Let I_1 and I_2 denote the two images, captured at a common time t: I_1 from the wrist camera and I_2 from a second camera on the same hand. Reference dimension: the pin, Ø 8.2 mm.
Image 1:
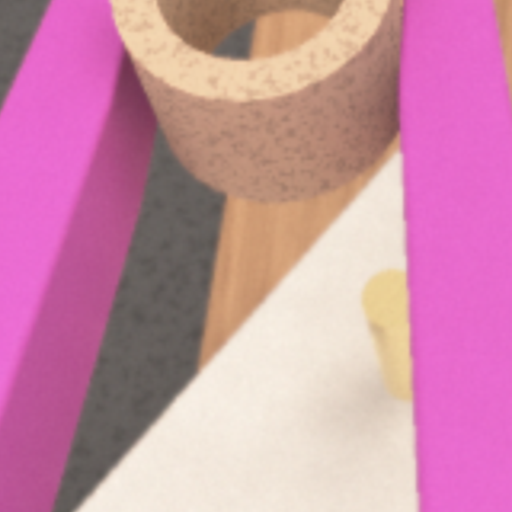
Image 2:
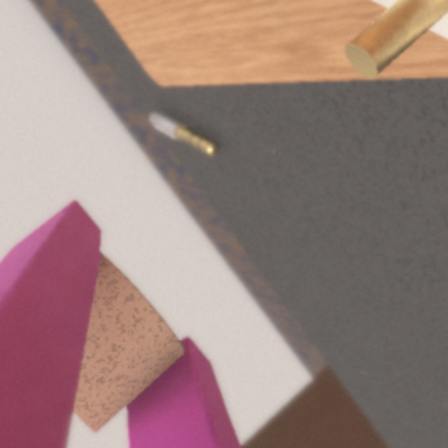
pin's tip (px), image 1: (391, 298)
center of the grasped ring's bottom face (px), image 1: (285, 87)
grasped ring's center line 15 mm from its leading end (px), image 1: (263, 11)
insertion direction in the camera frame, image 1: [0.04, 0.55, 0.83]
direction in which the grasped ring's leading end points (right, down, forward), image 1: [0.04, 0.55, 0.83]
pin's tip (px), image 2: (360, 60)
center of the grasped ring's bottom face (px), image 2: (137, 298)
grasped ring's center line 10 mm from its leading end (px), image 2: (96, 335)
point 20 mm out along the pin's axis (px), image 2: (284, 128)
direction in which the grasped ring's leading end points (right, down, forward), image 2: [0.75, -0.66, 0.12]
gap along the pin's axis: 62 mm
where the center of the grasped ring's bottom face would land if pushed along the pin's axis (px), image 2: (380, 83)
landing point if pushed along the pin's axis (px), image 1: (350, 309)
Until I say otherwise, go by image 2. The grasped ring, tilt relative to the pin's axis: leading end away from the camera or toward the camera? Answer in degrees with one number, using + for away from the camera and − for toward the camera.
0
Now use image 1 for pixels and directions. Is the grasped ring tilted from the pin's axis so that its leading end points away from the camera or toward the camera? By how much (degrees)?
0°
